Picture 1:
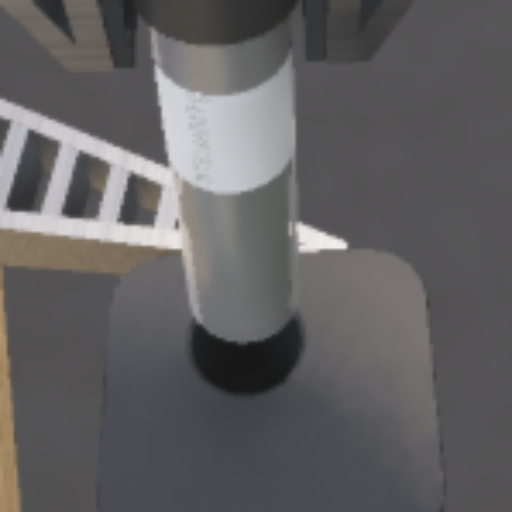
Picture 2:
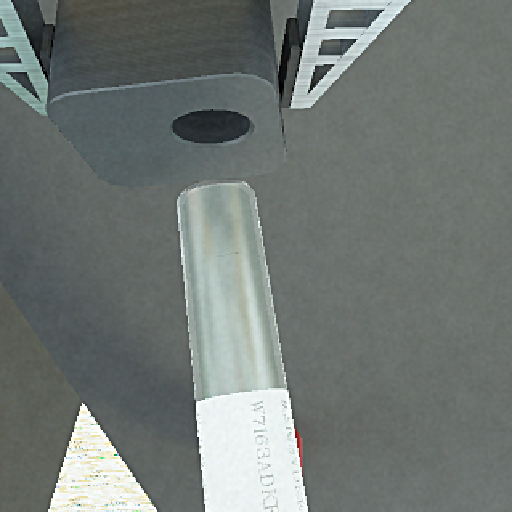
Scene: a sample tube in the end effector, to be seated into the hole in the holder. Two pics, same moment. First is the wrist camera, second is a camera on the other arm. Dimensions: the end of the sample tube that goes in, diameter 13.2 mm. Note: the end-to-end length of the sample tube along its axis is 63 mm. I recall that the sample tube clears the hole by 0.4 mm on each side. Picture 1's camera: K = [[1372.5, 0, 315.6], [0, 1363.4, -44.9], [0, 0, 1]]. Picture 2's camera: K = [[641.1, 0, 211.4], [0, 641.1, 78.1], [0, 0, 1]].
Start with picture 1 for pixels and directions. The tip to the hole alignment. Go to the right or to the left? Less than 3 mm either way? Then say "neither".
neither

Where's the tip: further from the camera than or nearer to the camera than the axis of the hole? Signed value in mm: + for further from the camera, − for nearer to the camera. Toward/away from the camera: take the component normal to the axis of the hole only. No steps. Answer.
+0.1

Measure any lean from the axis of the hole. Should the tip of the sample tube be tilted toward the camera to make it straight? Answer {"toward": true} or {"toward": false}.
{"toward": false}

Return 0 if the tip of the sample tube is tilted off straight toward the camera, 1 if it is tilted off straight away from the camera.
0

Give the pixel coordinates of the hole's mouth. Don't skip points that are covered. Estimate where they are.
(246, 339)

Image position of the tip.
(245, 296)

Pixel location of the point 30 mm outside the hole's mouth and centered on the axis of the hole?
(235, 223)

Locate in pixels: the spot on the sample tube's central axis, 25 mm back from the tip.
(234, 174)

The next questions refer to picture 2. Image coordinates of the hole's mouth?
(211, 129)

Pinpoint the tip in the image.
(215, 193)

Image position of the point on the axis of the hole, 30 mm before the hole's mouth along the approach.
(218, 305)

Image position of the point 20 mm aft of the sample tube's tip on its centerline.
(231, 316)

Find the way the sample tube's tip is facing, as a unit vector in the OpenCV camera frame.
[-0.12, -0.84, 0.53]

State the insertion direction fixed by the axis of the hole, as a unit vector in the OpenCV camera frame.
[-0.04, -0.86, 0.52]

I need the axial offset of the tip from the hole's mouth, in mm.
11.7

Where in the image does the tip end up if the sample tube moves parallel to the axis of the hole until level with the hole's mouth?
(212, 130)

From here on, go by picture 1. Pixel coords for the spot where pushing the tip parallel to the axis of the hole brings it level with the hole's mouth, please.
(249, 338)
